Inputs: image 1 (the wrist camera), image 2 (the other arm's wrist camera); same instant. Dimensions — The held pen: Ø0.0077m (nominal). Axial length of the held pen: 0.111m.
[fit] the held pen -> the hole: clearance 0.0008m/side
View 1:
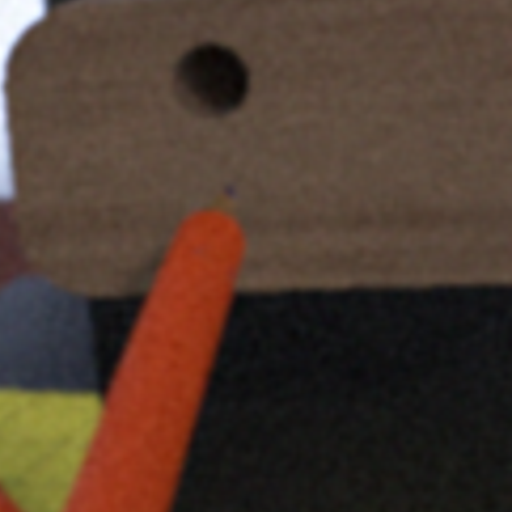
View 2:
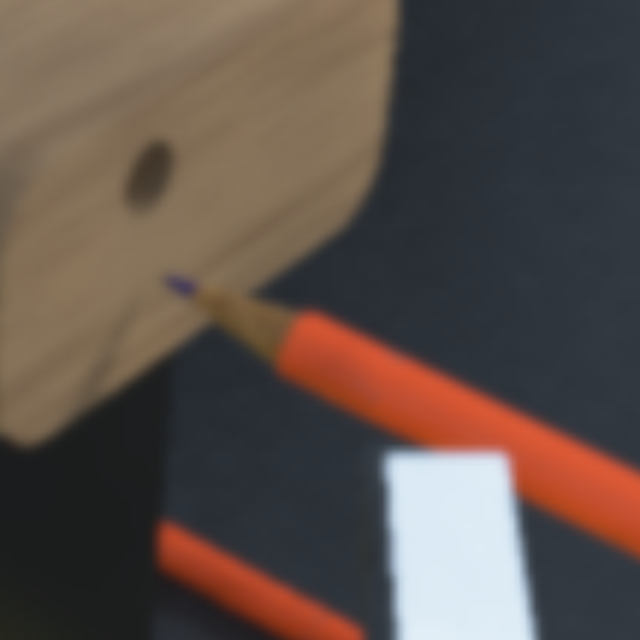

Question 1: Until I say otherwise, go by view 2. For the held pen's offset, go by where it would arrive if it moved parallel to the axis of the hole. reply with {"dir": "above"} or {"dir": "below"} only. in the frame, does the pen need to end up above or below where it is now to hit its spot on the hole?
{"dir": "above"}
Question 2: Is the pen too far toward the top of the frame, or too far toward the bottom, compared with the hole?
Too far toward the bottom
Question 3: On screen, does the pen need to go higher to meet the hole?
Yes
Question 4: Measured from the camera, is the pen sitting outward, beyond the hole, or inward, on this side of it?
Outward
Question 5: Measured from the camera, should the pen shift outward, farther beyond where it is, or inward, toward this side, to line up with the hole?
Inward
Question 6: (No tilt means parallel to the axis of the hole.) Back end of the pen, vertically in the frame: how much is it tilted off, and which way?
4°, down
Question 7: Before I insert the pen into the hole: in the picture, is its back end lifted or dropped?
Dropped
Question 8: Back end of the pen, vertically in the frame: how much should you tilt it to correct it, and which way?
4°, up
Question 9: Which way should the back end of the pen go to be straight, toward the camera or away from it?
Toward the camera, by 5°.
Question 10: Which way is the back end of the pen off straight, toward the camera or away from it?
Away from the camera, by 5°.
